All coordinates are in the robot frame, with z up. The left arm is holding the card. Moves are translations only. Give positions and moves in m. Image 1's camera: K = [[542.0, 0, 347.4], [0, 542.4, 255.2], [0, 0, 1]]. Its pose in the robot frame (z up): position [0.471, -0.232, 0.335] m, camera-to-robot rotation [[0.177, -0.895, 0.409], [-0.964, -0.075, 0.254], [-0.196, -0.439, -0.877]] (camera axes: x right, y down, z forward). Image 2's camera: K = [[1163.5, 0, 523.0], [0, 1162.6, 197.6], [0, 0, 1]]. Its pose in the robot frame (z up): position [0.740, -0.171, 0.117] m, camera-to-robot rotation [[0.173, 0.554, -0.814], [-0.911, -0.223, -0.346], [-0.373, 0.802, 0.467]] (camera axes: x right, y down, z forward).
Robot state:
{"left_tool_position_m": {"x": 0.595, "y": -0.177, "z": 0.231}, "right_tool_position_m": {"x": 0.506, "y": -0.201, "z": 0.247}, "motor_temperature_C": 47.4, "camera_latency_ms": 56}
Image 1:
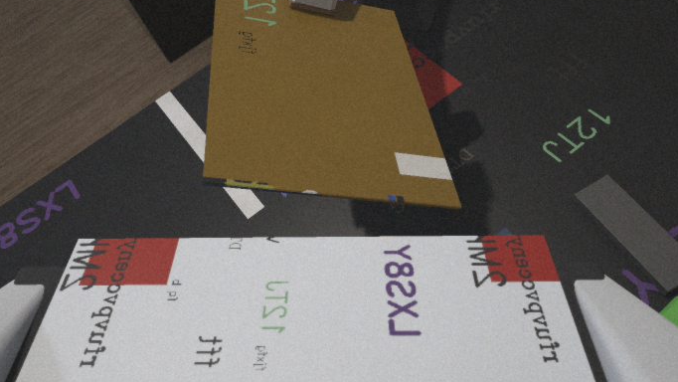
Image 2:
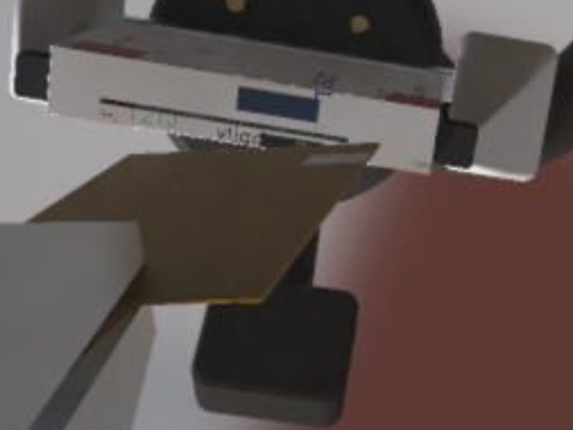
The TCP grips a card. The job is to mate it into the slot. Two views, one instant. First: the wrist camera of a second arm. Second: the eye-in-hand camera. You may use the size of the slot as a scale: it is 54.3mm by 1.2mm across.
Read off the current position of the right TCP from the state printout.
{"x": 0.506, "y": -0.201, "z": 0.247}
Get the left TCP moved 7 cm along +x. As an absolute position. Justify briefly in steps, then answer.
Now at {"x": 0.595, "y": -0.177, "z": 0.231}
Move by {"x": 0.070, "y": 0.000, "z": 0.000}
x: 0.595 + 0.070 = 0.665
y: -0.177 + 0.000 = -0.177
z: 0.231 + 0.000 = 0.231
Answer: {"x": 0.665, "y": -0.177, "z": 0.231}
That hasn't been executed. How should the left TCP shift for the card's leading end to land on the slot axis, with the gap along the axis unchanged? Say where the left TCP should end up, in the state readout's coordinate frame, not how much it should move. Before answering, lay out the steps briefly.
Now at {"x": 0.595, "y": -0.177, "z": 0.231}
Move by {"x": -0.002, "y": 0.009, "z": 0.000}
x: 0.595 - 0.002 = 0.593
y: -0.177 + 0.009 = -0.168
z: 0.231 + 0.000 = 0.231
Answer: {"x": 0.593, "y": -0.168, "z": 0.231}
